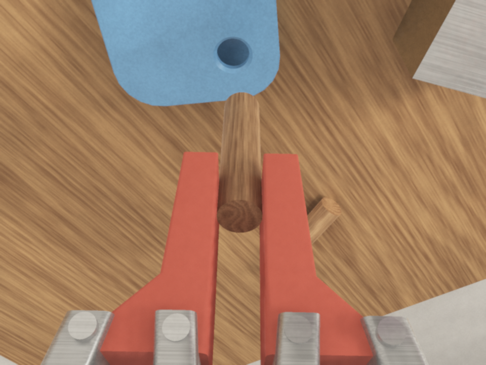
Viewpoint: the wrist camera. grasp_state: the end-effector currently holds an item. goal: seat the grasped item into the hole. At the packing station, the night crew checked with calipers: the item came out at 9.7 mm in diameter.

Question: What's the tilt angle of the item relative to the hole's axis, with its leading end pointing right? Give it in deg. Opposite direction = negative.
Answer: 0
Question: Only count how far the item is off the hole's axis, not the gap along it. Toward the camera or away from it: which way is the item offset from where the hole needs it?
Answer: Away
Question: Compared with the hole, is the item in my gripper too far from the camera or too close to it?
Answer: It's too far from the camera.
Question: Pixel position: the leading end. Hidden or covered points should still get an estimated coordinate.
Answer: [241, 107]
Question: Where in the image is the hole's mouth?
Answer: [232, 55]
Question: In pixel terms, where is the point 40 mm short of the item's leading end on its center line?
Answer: [239, 206]
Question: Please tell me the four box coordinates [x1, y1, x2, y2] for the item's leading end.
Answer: [224, 92, 259, 122]
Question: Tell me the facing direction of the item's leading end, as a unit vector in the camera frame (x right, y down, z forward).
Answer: [0.01, -0.65, 0.76]
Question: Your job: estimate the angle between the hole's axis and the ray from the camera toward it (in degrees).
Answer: 26°
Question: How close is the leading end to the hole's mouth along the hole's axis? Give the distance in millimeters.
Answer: 21.6 mm
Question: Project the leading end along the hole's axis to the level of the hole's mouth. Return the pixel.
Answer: [242, 70]
